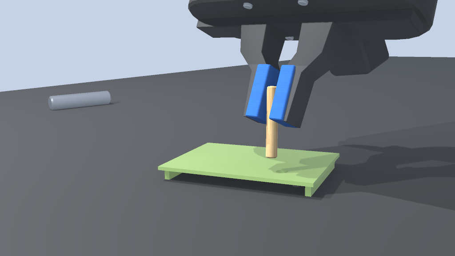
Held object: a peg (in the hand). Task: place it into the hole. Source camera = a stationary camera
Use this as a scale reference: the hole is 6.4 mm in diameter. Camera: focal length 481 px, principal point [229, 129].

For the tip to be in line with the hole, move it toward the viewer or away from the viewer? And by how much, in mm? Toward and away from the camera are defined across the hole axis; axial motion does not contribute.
0 mm
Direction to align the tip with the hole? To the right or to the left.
right
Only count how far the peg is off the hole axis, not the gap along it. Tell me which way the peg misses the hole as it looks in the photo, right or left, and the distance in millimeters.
Left, 6 millimeters
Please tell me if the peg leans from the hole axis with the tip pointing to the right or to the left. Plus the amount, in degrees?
left, 1 deg
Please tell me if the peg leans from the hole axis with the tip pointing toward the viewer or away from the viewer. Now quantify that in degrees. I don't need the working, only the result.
toward, 9 deg
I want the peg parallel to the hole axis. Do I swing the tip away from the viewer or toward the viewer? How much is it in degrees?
away, 9 deg
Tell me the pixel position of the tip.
[271, 157]
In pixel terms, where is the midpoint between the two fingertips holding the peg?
[271, 121]
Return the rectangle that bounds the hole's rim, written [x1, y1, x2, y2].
[275, 169, 287, 173]
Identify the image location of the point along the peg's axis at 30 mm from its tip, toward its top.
[272, 100]
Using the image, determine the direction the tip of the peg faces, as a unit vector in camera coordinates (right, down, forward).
[-0.01, 1.00, 0.05]
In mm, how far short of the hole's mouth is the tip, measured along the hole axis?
7 mm
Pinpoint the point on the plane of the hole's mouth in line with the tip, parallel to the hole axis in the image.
[271, 171]
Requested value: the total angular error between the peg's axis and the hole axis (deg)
9 deg
